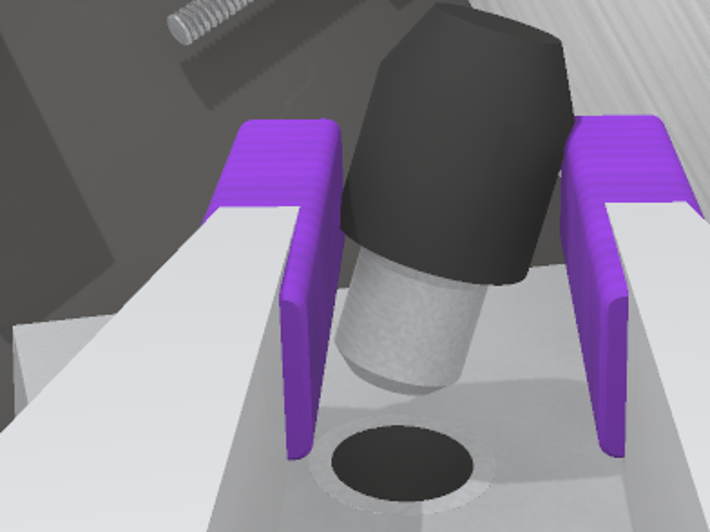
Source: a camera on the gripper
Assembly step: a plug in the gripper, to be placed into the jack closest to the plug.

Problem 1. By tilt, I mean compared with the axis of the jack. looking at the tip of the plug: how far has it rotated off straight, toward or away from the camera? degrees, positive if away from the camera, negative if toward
-6°
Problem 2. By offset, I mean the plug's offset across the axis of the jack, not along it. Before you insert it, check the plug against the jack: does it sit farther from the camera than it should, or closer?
Farther
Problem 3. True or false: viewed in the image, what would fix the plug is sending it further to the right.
True
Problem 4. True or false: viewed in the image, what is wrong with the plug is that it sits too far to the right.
False
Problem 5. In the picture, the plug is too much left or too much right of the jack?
Too much left
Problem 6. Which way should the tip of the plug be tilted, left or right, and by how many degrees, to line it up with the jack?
Right, 14 degrees
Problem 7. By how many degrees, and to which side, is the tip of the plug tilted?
14° to the left
